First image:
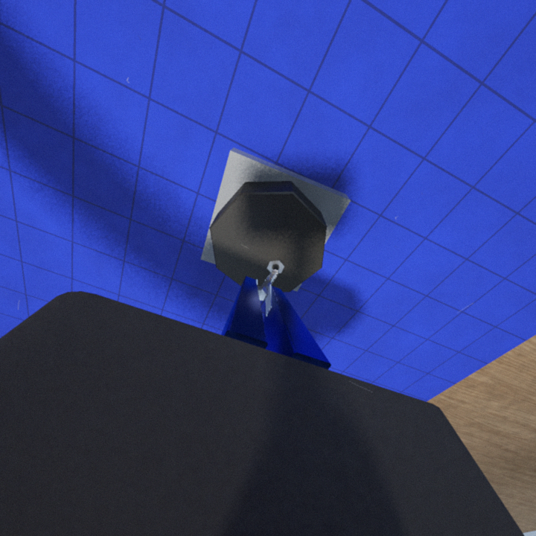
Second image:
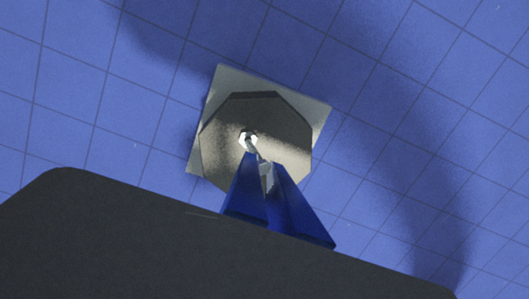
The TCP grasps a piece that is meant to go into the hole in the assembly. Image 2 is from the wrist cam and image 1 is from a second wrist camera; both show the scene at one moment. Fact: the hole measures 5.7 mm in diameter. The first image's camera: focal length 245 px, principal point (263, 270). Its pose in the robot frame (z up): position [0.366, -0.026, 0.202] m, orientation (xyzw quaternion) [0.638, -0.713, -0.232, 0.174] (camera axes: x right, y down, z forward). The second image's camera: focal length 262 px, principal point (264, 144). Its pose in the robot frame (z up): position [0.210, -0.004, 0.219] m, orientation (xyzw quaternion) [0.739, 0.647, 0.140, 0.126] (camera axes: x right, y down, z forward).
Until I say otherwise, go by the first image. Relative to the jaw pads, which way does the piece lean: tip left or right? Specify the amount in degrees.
18° right
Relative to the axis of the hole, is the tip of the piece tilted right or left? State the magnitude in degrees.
17° right
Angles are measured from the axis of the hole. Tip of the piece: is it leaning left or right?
Right.
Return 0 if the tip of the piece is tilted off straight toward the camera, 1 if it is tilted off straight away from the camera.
1
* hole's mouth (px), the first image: (275, 267)
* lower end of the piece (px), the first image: (275, 272)
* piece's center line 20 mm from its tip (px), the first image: (265, 285)
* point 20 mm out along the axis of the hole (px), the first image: (275, 284)
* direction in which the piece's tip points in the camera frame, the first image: [0.33, -0.41, 0.85]
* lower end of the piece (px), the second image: (248, 142)
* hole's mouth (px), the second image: (248, 140)
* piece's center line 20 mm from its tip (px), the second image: (257, 158)
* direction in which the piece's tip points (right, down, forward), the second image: [-0.33, -0.47, 0.82]
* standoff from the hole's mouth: 5.9 mm
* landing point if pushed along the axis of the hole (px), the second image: (248, 139)
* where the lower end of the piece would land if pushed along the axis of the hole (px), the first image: (275, 267)
